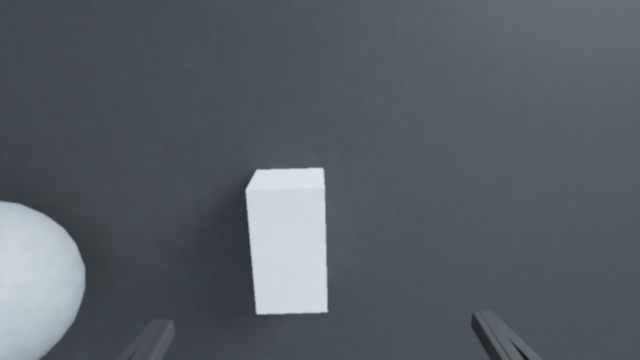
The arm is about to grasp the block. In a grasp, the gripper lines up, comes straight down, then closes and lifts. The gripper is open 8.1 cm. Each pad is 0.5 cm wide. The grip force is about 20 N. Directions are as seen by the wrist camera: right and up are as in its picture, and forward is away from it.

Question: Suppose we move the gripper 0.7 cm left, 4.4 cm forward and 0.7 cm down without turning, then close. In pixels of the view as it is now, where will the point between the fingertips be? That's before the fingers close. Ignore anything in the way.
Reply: (304, 298)

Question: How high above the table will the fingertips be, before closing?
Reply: 0.7 cm

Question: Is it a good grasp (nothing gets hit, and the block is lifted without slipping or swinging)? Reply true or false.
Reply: false
